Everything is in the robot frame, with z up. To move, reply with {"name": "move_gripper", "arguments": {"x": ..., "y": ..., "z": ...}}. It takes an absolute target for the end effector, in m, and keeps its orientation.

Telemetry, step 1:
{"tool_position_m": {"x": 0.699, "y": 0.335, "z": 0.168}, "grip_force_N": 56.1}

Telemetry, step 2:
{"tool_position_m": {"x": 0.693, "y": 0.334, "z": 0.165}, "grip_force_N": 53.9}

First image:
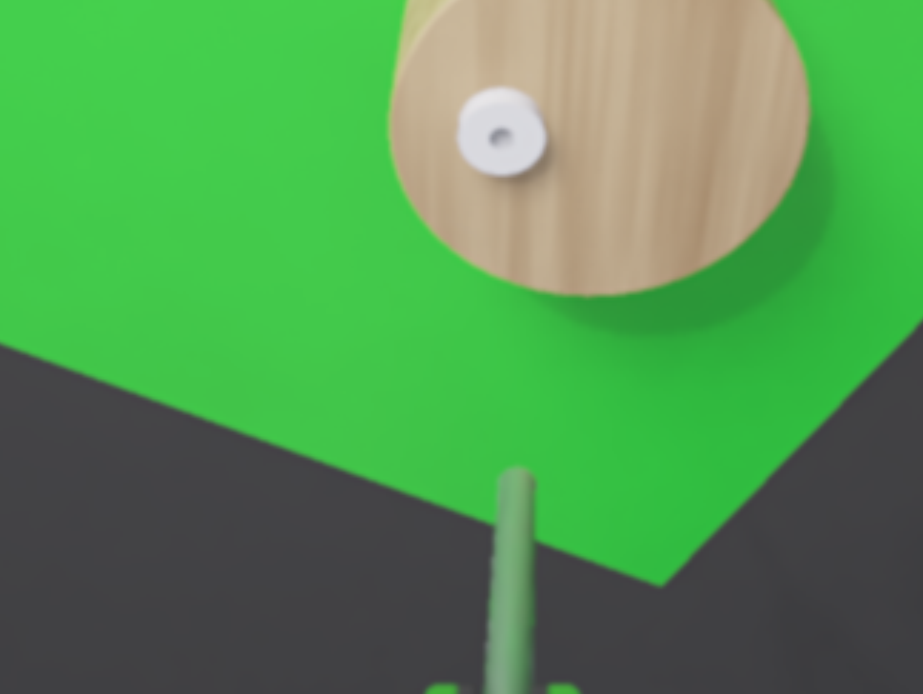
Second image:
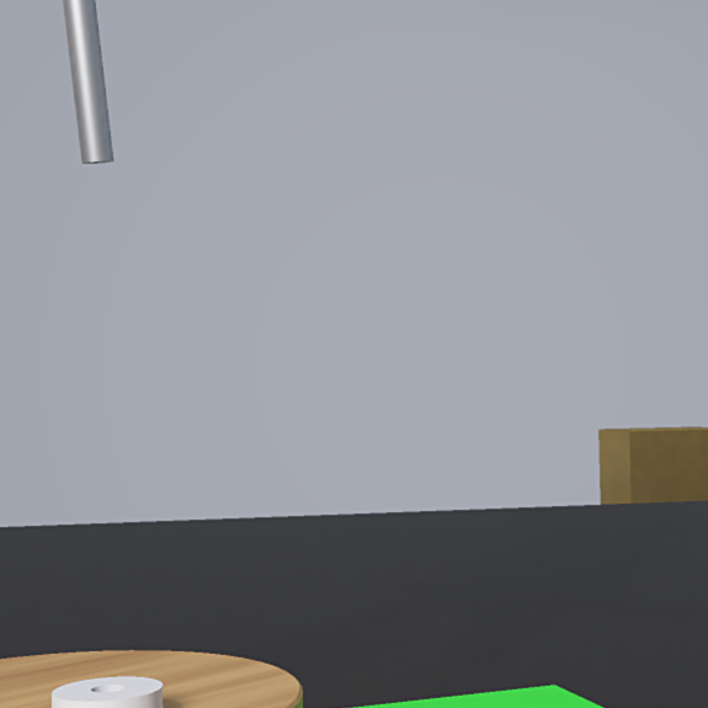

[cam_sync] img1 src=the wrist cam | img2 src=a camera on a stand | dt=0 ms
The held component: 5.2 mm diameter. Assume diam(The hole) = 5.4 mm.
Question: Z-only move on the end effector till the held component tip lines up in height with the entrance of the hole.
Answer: {"name": "move_gripper", "arguments": {"x": 0.693, "y": 0.334, "z": 0.079}}
